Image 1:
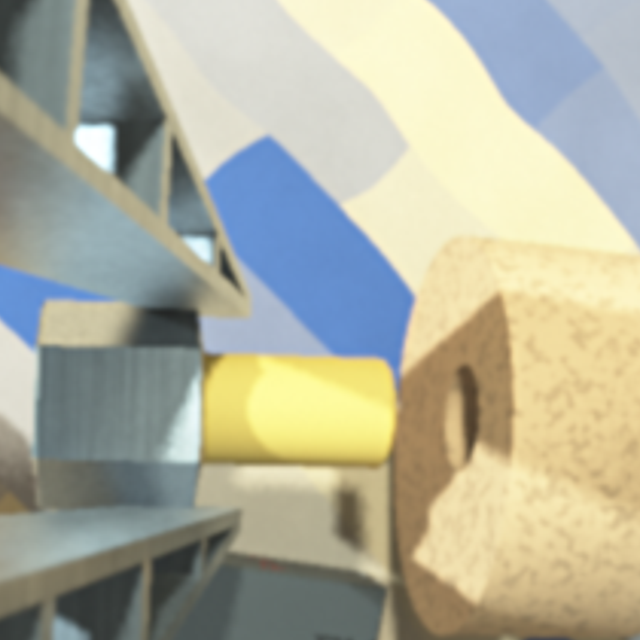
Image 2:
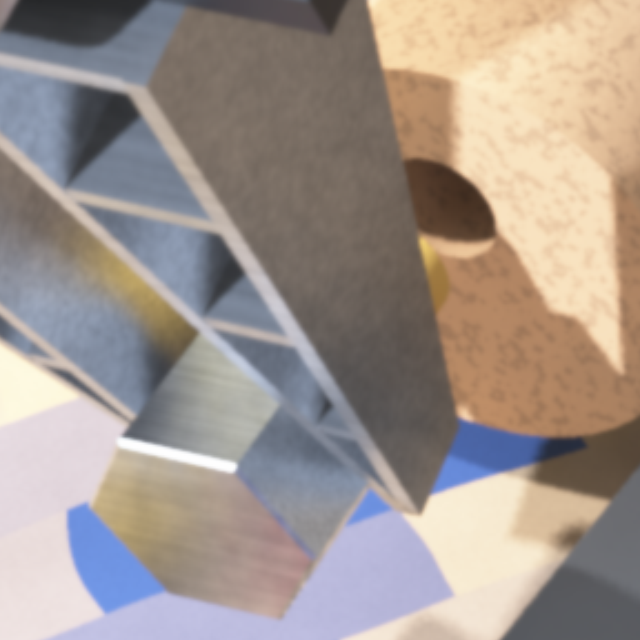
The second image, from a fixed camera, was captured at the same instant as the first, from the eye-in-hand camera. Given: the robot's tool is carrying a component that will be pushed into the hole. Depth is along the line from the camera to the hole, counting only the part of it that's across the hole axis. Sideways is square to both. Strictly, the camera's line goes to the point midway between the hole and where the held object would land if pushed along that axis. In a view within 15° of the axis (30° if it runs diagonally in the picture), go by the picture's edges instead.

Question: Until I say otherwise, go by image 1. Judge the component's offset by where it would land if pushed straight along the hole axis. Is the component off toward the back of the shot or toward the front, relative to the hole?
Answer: Toward the front

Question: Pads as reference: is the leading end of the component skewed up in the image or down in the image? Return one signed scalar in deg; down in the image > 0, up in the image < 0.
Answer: -1

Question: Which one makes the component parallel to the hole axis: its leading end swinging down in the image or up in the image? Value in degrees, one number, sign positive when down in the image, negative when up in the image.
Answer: 1
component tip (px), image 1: (384, 413)
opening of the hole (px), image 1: (461, 418)
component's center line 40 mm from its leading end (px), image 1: (107, 406)
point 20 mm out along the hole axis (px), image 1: (330, 410)
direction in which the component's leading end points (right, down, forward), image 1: [1.00, 0.02, 0.09]
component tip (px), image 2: (394, 262)
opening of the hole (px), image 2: (439, 208)
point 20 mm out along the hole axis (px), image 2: (365, 306)
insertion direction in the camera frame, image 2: [0.32, -0.66, 0.68]
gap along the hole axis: 12.1 mm
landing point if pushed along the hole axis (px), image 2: (439, 204)
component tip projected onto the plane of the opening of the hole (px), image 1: (463, 418)
